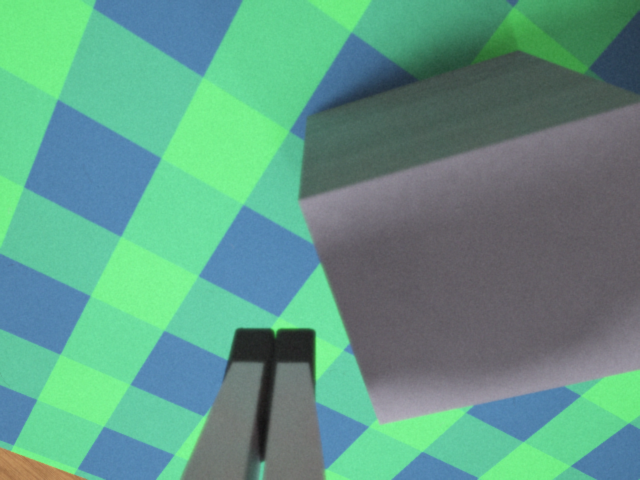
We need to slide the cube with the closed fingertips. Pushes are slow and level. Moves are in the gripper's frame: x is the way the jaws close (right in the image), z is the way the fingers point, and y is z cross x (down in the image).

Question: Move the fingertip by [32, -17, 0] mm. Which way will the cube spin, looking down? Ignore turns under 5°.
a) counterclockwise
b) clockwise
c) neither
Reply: c

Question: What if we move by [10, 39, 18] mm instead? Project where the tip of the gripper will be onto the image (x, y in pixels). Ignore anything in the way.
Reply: [319, 408]

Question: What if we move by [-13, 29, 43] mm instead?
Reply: [252, 330]

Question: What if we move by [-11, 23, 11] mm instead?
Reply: [242, 386]

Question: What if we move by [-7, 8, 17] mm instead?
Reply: [257, 331]

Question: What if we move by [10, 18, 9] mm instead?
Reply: [317, 379]

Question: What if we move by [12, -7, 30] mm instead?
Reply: [327, 260]
